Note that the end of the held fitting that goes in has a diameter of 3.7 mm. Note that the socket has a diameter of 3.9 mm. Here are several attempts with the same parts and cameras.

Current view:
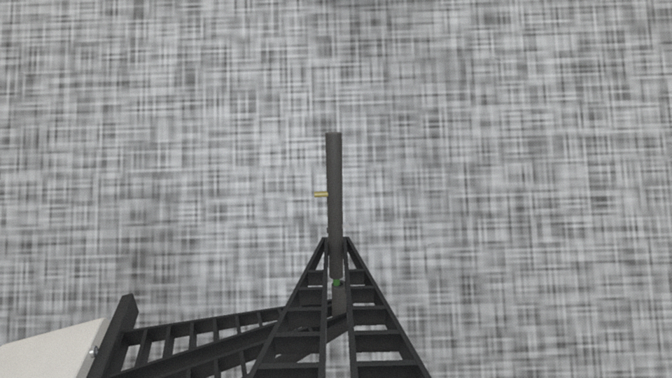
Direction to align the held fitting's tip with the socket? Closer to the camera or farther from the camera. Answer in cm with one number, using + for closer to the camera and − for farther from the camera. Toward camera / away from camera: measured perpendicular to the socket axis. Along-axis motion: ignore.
0.00
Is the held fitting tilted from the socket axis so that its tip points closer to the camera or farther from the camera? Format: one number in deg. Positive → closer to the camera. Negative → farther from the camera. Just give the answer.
0
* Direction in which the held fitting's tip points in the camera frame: [0.01, 0.95, 0.32]

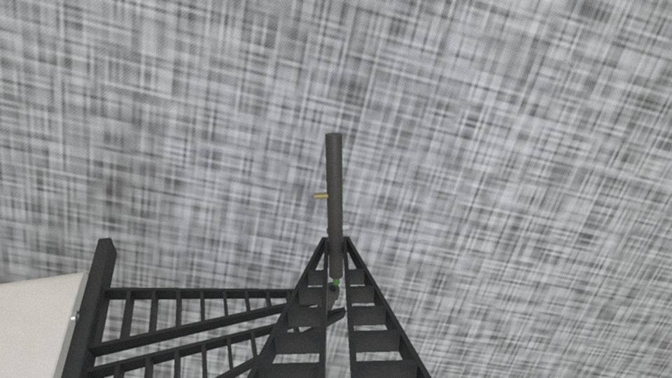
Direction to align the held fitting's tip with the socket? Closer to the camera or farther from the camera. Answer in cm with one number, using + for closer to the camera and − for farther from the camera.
0.16
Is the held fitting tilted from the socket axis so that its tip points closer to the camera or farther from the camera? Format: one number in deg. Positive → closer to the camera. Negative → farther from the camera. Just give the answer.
13
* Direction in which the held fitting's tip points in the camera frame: [0.01, 0.93, 0.36]

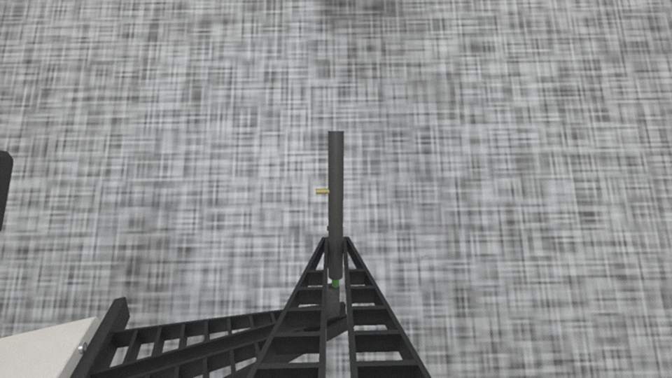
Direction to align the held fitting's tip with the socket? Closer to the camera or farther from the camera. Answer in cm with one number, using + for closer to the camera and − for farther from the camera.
-0.35
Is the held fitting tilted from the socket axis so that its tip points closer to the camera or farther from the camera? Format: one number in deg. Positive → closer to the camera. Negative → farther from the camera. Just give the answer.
0
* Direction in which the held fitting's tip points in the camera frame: [0.00, 0.98, 0.22]

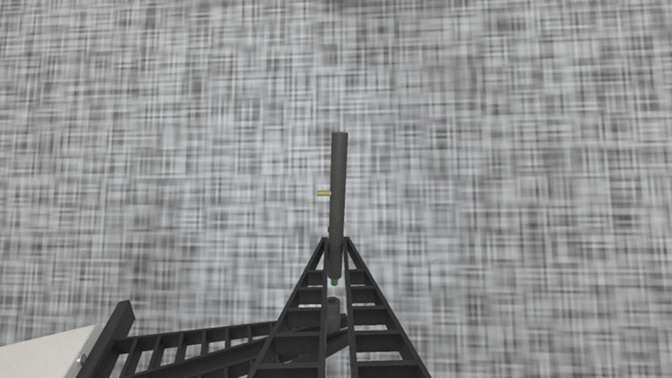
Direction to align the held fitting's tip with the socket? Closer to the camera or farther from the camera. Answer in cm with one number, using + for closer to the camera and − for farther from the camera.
0.78
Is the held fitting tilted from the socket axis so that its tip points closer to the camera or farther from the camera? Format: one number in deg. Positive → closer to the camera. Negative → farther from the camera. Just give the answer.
0
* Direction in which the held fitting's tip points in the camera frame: [-0.04, 0.95, 0.30]

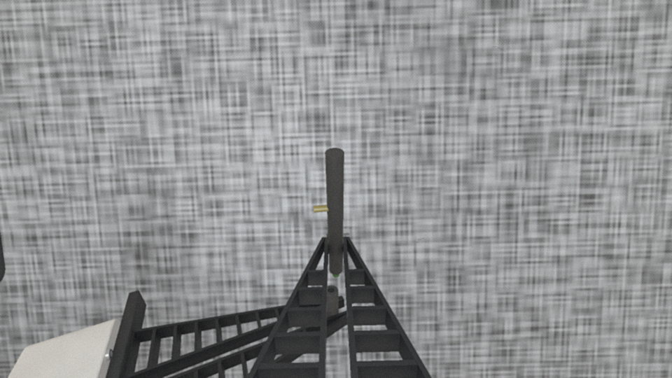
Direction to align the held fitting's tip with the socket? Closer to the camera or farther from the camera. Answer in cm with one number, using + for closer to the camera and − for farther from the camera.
0.09
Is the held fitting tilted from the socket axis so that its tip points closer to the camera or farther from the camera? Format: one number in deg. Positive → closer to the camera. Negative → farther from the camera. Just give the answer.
-12
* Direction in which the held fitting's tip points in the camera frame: [0.00, 0.78, 0.63]

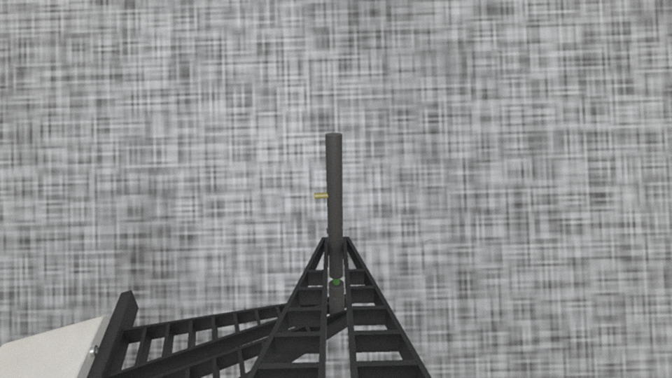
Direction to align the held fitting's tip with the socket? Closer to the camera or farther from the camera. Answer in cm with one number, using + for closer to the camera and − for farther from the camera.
0.00
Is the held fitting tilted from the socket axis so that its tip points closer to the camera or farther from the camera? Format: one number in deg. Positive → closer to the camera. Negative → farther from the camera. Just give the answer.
0
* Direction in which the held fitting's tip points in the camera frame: [0.01, 0.93, 0.36]

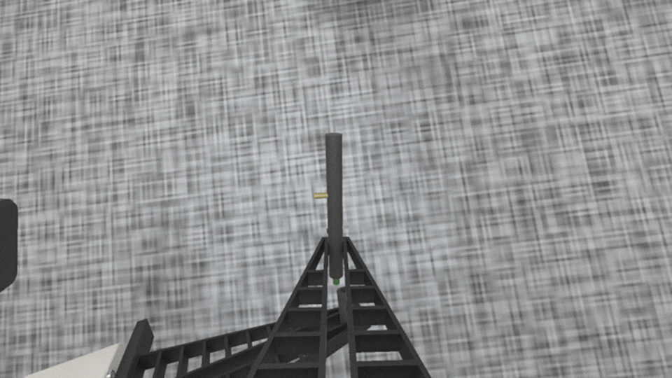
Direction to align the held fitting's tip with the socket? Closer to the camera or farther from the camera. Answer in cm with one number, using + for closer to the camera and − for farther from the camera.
0.04
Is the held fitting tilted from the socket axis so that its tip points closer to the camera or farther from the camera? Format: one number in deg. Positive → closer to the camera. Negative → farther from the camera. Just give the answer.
-7
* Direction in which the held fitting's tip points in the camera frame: [0.01, 0.93, 0.36]

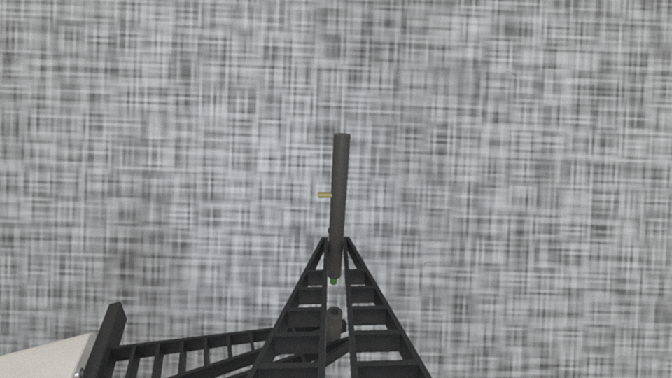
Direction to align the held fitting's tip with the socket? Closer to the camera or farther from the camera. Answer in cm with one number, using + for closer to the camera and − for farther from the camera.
0.87
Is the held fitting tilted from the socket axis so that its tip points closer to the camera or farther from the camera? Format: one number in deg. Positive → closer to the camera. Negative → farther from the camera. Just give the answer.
2
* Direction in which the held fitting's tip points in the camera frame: [-0.05, 0.93, 0.36]
